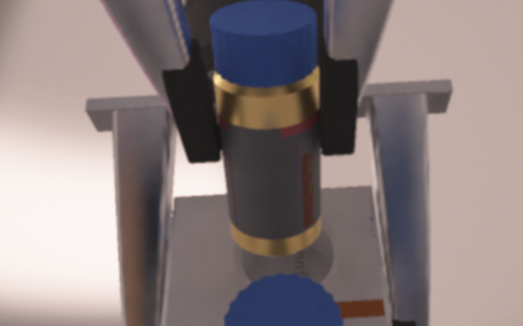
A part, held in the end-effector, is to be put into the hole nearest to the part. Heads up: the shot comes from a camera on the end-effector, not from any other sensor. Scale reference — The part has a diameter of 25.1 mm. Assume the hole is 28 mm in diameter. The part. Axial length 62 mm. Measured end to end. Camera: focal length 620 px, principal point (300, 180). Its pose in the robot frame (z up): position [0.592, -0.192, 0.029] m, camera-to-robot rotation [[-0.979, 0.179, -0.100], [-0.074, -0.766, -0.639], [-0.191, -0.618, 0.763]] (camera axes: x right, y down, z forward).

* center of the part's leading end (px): (276, 231)
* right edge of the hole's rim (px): (333, 245)
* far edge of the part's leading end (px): (274, 209)
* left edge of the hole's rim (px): (240, 255)
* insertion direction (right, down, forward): [0.03, 0.61, 0.79]
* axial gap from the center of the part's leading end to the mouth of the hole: 12.6 mm
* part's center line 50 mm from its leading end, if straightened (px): (262, 105)
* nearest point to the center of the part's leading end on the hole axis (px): (284, 227)
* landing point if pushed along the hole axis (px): (279, 255)
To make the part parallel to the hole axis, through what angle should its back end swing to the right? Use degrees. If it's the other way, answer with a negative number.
-2
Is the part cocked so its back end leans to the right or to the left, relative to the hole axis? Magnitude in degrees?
right, 2°
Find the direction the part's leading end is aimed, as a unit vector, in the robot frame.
[0.07, -0.99, -0.09]
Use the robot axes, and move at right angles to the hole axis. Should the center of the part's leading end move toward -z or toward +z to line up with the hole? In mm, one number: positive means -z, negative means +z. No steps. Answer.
-1.0
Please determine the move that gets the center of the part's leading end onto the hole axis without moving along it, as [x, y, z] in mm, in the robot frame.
[-2.6, 0.2, 1.0]
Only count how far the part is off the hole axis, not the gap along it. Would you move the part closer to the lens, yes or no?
No
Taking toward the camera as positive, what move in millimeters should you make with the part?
-1.3 mm
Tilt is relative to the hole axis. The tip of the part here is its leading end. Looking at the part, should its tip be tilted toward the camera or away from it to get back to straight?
away
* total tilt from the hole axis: 18°
